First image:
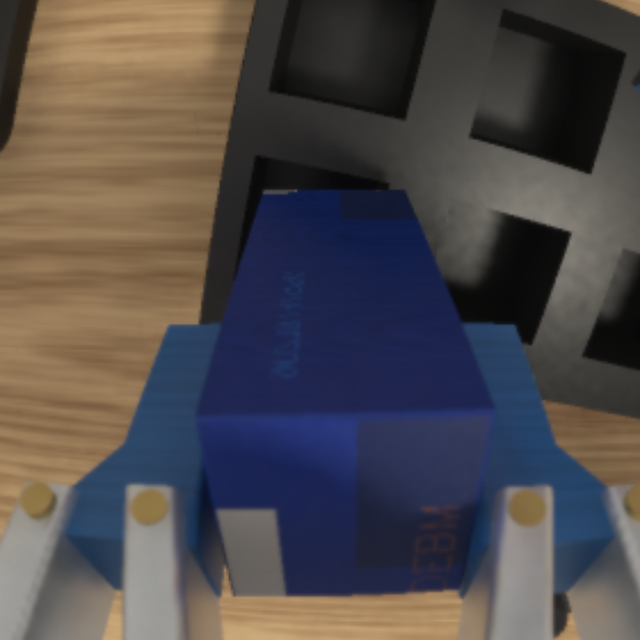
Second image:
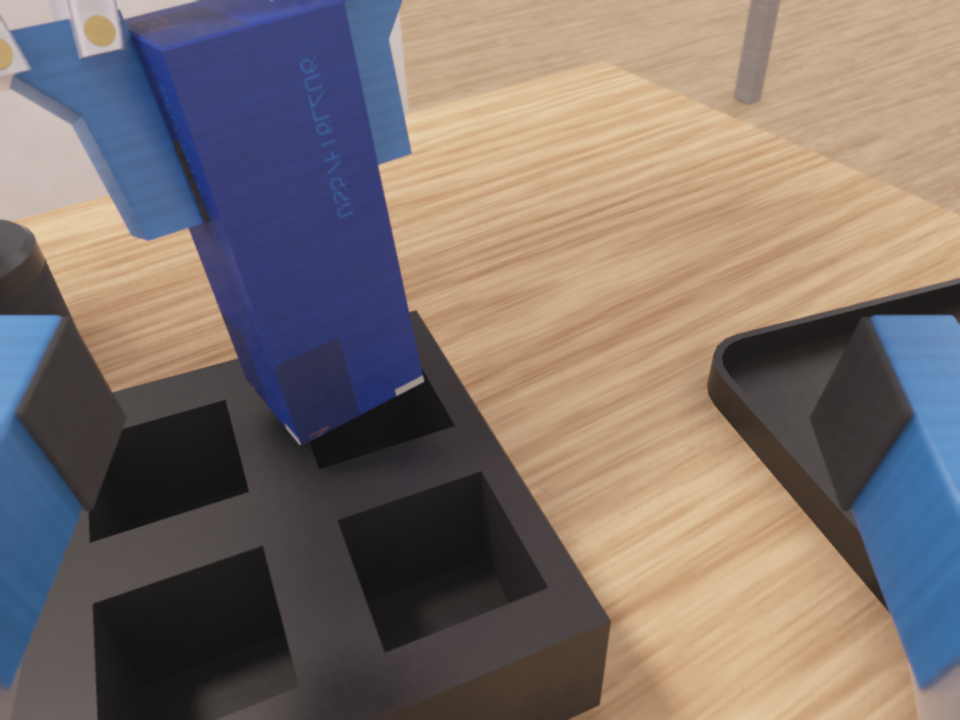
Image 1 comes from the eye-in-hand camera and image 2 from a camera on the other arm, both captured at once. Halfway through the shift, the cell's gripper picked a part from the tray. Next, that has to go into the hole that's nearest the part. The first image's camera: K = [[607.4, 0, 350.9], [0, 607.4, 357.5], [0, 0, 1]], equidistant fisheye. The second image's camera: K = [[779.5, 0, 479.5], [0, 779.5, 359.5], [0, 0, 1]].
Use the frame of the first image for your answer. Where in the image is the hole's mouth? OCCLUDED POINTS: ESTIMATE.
(308, 232)
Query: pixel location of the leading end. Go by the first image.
(334, 253)
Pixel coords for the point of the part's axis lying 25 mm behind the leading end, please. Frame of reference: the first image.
(336, 302)
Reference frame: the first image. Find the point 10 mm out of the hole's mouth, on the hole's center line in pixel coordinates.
(305, 244)
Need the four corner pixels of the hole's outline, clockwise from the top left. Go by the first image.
(255, 154), (389, 183), (358, 307), (233, 281)
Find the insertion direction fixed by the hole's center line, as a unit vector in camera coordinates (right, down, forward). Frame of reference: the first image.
[0.00, -0.44, 0.90]
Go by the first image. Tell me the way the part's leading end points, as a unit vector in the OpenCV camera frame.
[-0.04, -0.53, 0.85]
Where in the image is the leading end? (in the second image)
(333, 382)
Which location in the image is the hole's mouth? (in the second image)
(368, 403)
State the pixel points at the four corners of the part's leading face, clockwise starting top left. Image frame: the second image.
(249, 381), (359, 330), (421, 383), (302, 445)
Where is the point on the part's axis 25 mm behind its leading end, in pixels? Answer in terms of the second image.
(306, 290)
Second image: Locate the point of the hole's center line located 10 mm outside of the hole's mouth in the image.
(362, 371)
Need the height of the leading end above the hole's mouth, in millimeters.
8.1
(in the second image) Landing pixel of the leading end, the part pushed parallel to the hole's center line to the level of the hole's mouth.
(338, 408)
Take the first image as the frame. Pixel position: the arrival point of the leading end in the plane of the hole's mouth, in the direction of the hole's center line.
(335, 244)
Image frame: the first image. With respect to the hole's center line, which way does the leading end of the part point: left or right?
left
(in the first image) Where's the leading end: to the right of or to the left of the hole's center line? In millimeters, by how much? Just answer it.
6.9 mm right
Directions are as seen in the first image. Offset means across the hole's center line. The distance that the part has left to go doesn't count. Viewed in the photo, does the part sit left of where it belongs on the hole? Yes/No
No
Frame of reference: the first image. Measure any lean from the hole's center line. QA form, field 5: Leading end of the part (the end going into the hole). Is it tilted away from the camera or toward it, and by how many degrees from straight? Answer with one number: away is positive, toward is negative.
-5°
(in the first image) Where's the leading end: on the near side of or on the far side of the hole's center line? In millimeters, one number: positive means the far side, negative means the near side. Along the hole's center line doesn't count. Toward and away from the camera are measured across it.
1.6
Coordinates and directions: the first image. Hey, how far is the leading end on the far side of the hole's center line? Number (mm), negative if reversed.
1.6
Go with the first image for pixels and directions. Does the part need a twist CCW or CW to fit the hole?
It needs a 13° twist CW.
